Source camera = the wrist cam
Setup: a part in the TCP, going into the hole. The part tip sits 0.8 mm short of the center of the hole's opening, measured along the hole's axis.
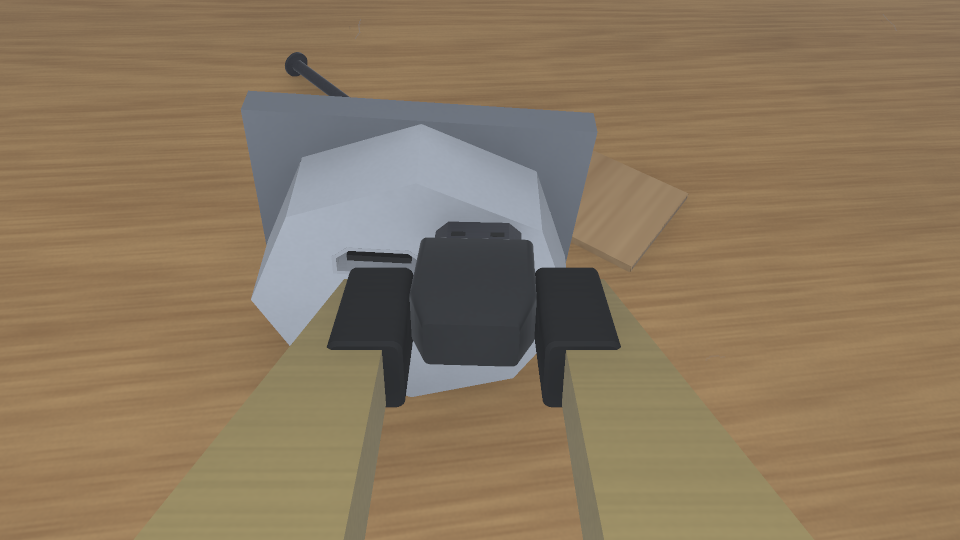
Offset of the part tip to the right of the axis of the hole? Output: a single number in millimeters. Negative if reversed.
16

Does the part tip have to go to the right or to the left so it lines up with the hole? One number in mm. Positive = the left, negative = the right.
16

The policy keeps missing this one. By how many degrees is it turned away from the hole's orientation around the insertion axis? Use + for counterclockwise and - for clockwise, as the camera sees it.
4°

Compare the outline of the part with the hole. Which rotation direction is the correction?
Clockwise

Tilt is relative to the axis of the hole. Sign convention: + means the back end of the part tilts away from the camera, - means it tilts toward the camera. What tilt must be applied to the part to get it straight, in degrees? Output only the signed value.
+14

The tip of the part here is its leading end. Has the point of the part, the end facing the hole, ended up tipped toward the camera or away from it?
Away from it

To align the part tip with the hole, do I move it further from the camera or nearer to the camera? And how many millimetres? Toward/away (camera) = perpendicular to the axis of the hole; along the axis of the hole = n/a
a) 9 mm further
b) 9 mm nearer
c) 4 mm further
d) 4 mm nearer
a

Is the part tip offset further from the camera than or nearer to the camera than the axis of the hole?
nearer

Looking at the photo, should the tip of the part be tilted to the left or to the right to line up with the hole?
To the left.

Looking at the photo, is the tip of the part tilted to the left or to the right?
To the right.
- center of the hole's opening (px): (378, 262)
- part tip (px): (478, 233)
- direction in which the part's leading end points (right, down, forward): [0.04, -0.53, 0.85]
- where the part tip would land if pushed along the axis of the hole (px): (478, 230)
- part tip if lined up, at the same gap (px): (378, 266)
